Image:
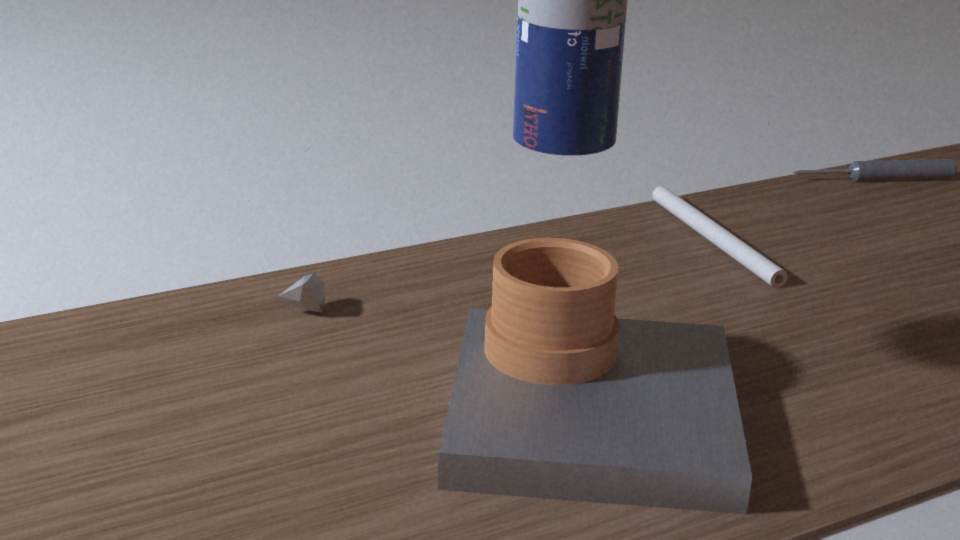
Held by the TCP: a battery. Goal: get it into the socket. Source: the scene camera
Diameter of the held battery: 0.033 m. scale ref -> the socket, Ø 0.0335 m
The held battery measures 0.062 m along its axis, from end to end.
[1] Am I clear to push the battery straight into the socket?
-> Yes. It's lined up and straight, so guide it straight in.
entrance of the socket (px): (555, 263)
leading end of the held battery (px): (564, 138)
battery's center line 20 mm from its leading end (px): (567, 77)
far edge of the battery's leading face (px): (565, 122)
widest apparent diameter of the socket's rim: 100 px
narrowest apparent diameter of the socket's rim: 42 px
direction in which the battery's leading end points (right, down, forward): [-0.03, 0.90, 0.43]
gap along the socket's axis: 44.0 mm
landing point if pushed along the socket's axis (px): (556, 263)
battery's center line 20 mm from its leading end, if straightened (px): (568, 77)
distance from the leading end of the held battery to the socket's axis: 0.3 mm
